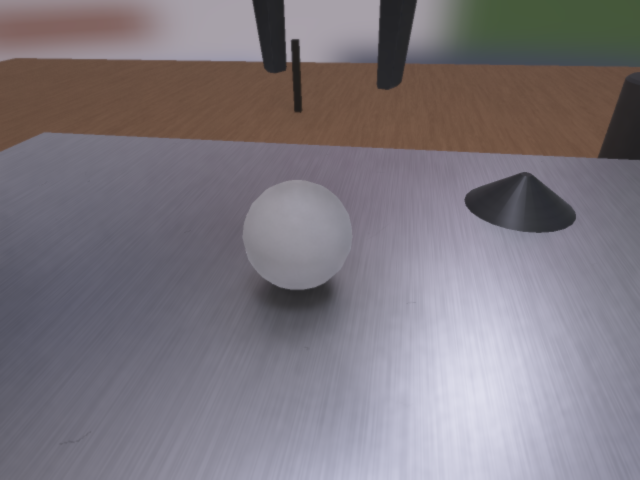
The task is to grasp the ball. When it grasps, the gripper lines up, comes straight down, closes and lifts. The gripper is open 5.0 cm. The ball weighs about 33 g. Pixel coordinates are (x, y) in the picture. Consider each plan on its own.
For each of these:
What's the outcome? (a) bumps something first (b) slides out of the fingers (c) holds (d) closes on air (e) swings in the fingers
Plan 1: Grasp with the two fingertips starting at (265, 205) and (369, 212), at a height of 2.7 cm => b
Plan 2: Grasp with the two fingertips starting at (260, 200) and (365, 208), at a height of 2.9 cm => b
